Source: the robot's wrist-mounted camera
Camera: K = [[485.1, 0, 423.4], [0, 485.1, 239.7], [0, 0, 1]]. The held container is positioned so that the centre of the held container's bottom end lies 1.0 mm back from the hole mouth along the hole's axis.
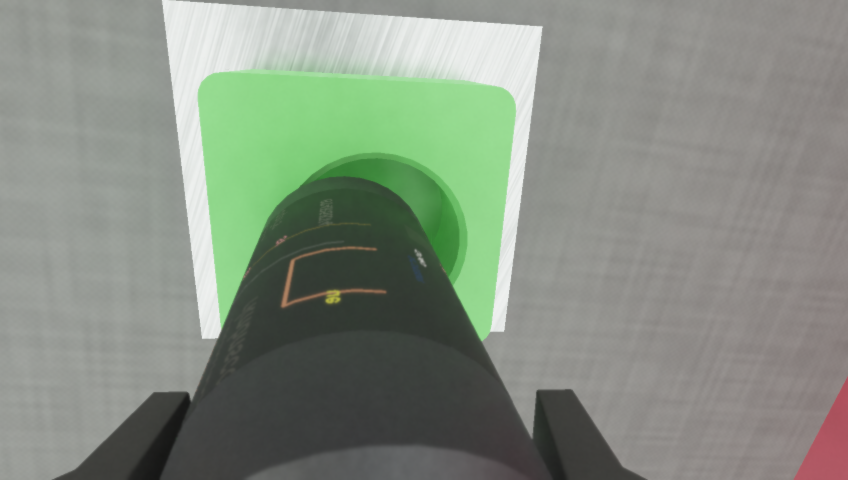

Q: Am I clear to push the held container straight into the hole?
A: No. Swing the held container's back end 2° left, pivoting on its leading end. Shift the held container 9.3 mm right and 2.1 mm to the near side. Then slide it straight in.
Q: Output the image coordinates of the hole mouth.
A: (375, 246)
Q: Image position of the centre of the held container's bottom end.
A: (344, 254)
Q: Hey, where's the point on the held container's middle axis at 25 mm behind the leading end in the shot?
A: (346, 292)
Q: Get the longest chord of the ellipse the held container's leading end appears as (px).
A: 151
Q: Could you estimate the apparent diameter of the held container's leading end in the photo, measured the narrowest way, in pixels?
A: 138
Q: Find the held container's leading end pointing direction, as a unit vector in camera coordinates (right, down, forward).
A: [-0.17, -0.35, 0.92]
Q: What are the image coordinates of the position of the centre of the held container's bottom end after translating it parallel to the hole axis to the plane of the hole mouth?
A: (344, 253)
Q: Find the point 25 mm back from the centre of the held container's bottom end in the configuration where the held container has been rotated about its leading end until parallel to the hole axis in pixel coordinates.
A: (342, 292)
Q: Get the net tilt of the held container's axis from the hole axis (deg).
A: 2
